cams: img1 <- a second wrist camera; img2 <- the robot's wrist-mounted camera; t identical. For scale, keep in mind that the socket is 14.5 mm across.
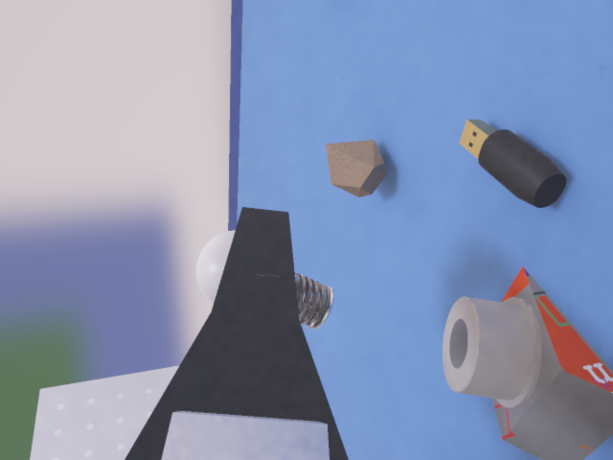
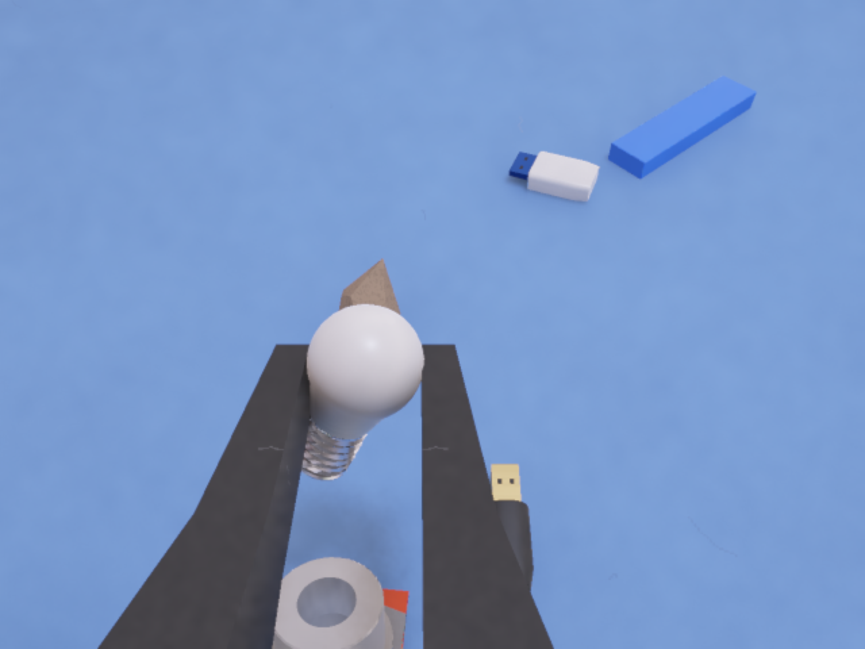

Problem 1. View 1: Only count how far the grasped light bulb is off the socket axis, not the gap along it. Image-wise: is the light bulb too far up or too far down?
Too far up
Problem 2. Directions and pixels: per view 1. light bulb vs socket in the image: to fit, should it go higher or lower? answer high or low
low
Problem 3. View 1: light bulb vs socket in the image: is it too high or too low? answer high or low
high
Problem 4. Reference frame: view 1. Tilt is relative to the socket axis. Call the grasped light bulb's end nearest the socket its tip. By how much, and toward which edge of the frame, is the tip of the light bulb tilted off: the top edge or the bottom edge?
13.6° toward the bottom edge
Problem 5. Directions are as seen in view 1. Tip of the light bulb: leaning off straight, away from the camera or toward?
Away
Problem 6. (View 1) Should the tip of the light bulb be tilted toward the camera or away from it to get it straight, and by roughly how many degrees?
Toward the camera, 20.0°
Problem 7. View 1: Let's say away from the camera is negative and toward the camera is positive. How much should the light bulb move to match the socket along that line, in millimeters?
+3.9 mm
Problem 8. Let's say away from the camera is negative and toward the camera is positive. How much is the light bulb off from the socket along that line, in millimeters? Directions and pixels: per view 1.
-3.9 mm
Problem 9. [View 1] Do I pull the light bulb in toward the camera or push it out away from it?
Pull it in toward the camera, 3.9 mm.
